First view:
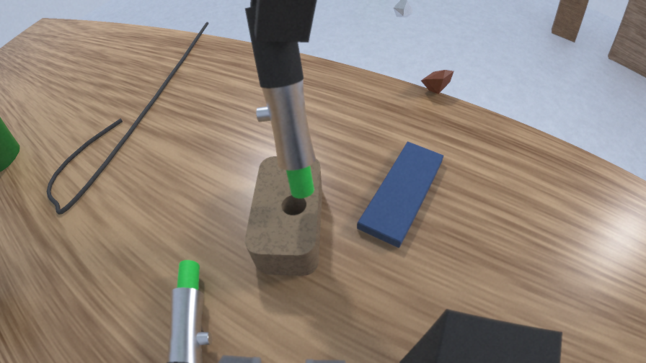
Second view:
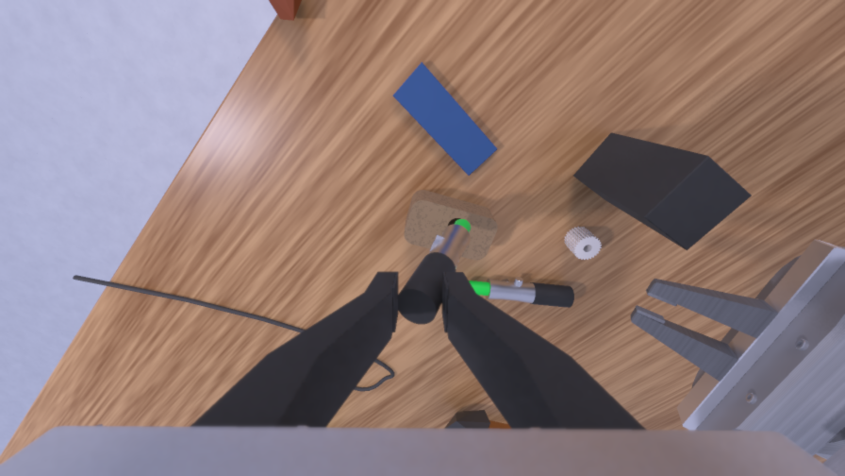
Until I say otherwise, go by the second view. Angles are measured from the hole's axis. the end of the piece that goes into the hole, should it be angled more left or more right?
left
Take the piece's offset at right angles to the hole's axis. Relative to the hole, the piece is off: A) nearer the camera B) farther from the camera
A
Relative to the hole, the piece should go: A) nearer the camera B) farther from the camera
B
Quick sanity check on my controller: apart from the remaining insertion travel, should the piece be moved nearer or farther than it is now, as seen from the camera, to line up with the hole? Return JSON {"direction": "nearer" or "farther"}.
{"direction": "farther"}
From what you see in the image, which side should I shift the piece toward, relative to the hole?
The left
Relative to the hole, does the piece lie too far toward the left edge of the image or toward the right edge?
It lies too far toward the right edge.
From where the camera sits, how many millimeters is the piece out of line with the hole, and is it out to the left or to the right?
4.3 mm, to the right
